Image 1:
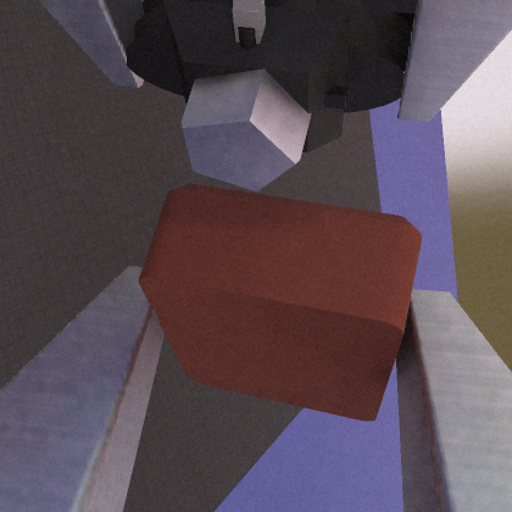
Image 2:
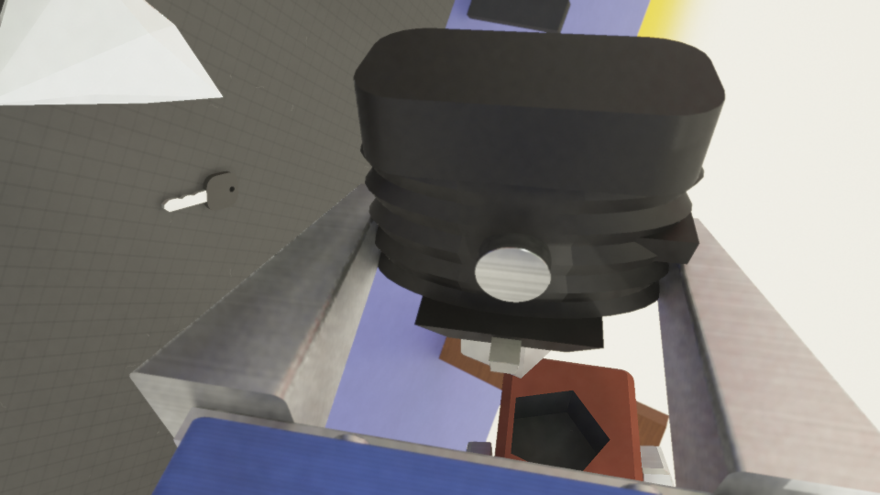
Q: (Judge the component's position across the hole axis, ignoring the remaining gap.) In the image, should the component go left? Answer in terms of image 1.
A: No
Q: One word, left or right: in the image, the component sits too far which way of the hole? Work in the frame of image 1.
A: left
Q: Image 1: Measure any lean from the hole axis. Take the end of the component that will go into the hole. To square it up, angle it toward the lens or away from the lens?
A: Away from the lens
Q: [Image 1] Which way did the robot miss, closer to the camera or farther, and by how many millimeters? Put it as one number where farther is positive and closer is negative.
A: +11 mm
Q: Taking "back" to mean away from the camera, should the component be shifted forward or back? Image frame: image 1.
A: forward
